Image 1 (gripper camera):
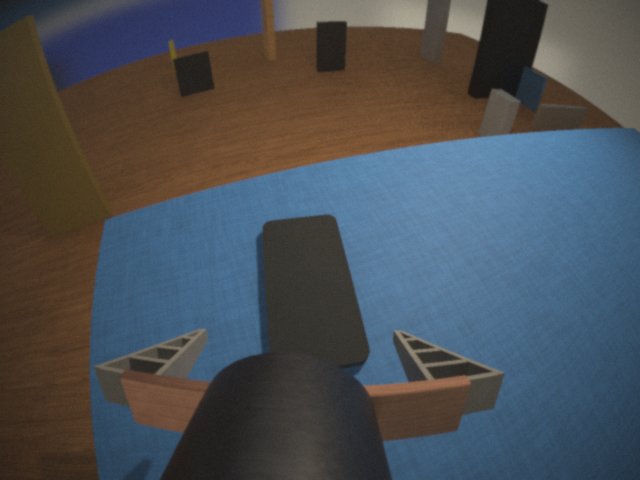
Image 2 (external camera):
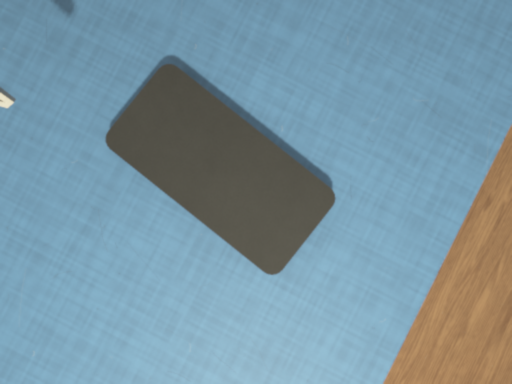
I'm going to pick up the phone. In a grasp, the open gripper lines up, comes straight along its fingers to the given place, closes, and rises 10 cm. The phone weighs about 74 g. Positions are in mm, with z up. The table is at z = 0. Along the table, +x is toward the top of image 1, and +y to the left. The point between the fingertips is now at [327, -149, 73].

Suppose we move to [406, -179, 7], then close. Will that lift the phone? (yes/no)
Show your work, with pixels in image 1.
Open fingertips: [284, 280] and [400, 279]
Their height above the table: 7 mm
Way in: a finger hits the phone at [280, 286].
Answer: no

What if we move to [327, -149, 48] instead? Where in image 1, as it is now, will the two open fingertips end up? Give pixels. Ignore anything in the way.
[219, 351] and [384, 352]

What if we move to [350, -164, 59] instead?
[245, 311] and [409, 309]
